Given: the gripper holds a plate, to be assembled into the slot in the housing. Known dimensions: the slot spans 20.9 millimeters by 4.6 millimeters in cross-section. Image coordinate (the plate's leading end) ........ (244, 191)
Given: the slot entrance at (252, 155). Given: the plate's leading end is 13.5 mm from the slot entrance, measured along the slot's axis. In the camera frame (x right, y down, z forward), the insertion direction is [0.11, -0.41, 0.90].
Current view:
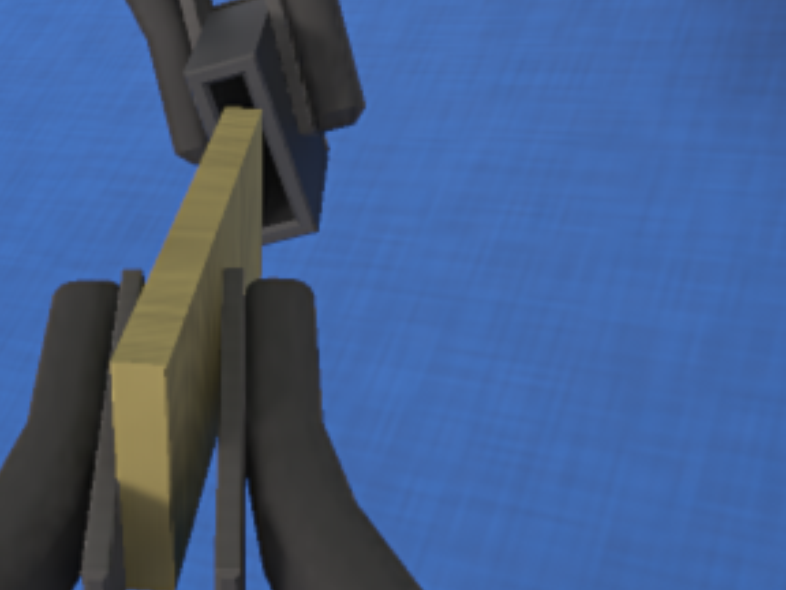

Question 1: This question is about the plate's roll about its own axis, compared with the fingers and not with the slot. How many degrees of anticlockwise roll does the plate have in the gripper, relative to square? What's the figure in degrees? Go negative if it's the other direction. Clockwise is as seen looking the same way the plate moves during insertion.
-0.5
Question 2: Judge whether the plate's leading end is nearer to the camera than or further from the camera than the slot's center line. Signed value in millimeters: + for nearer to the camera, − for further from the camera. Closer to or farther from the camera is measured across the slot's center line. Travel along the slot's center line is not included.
+1.9
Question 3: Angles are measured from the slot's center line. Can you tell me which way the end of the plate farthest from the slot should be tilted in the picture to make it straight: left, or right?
Right
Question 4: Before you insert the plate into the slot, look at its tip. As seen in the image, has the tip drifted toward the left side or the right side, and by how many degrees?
The right side, 2.0 degrees
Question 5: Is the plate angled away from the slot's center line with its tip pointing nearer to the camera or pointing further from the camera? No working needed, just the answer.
further
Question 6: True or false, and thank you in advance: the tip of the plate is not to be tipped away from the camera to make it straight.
True
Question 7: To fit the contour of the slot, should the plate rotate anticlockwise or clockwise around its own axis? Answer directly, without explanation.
anticlockwise
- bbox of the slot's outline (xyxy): [207, 76, 295, 230]
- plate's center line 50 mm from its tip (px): (157, 441)
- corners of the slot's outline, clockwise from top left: (207, 86), (242, 76), (295, 222), (261, 230)
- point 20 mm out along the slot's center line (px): (232, 232)
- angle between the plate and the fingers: 13.7°
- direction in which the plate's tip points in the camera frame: [0.13, -0.36, 0.93]
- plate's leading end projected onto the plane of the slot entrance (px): (256, 142)
